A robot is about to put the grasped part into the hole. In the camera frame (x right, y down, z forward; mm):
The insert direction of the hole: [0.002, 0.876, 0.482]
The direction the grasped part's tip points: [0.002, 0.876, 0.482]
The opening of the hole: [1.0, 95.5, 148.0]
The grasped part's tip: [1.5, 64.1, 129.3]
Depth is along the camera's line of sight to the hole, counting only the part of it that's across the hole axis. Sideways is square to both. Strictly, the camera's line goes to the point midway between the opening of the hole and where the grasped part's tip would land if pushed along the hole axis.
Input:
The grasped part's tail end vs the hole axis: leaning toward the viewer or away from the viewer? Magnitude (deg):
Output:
0.0°
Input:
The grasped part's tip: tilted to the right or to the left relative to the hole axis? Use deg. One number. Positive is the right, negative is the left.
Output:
0.0
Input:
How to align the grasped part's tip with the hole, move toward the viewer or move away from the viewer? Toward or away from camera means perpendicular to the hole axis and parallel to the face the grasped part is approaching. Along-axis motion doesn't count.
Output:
Away
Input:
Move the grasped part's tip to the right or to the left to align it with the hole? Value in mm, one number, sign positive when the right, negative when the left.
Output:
-0.6
